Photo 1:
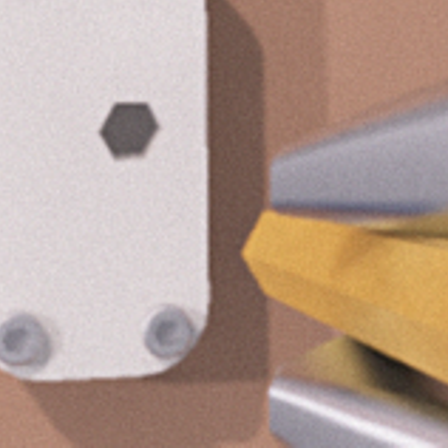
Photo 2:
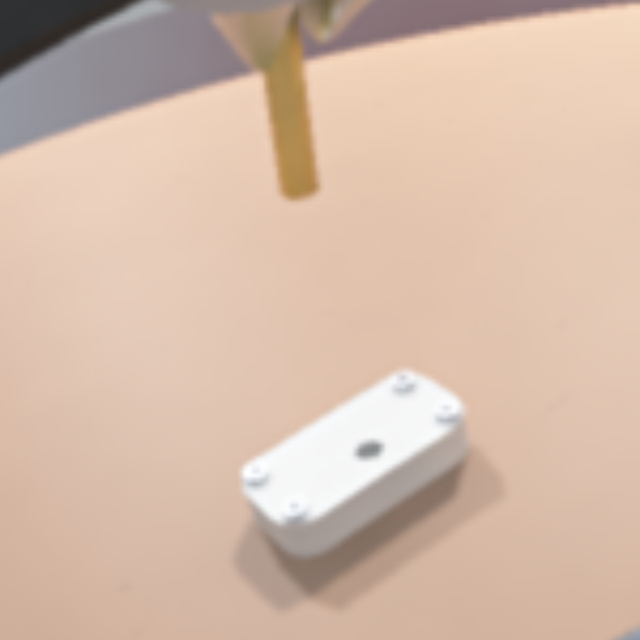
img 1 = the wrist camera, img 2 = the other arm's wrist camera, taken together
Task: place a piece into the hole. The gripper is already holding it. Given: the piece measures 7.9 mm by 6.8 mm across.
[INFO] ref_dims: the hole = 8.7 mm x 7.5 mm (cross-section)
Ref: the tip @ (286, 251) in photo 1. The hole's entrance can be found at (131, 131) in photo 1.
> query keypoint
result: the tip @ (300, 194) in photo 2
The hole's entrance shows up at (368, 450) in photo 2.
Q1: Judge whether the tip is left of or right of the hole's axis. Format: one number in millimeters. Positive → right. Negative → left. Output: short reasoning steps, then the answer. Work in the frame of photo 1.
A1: Tip at (286, 251), hole at (131, 131)
Gap along the axis ≈ 77.1 mm
Pushed straight in, it lands at (181, 157)
Its miss has a component of 50.0 px right
Scale that way ≈ 7.65 px/mm
Offset = 50.0 / 7.65 = 6.5 mm
Final answer: 6.5
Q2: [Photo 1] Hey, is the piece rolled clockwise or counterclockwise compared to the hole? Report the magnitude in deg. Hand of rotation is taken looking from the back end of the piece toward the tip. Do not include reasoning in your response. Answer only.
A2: 0 deg
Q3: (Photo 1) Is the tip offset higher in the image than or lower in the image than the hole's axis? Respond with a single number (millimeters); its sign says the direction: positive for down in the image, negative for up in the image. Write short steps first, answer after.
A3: Tip at (286, 251), hole at (131, 131)
Gap along the axis ≈ 77.1 mm
Pushed straight in, it lands at (181, 157)
Its miss has a component of 26.8 px down in the image
Scale that way ≈ 7.83 px/mm
Offset = 26.8 / 7.83 = 3.4 mm
Final answer: 3.4
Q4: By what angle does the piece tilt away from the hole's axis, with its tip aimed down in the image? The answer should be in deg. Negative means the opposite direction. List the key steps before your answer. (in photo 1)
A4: Tip at (286, 251)
50 mm back along its center line: (436, 300)
If it were straight, that would be at (439, 389)
The difference has a component of 88.2 px up in the image
At about 17.78 px/mm, that's 88.2 / 17.78 = 5.0 mm
Its back end leans asin(5.0 / 50) = 6° that way, so its tip points down in the image
Final answer: 6
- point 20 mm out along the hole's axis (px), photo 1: (146, 146)
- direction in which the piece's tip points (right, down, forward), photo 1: [-0.15, 0.21, 0.96]
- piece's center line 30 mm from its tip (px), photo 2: (281, 54)
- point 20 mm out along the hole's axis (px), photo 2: (352, 389)
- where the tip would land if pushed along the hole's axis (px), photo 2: (372, 468)
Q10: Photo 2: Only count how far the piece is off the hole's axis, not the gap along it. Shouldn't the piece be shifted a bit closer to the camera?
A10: No
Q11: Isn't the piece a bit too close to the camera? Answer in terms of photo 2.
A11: Yes
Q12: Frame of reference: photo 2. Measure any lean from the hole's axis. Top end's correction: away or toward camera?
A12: toward
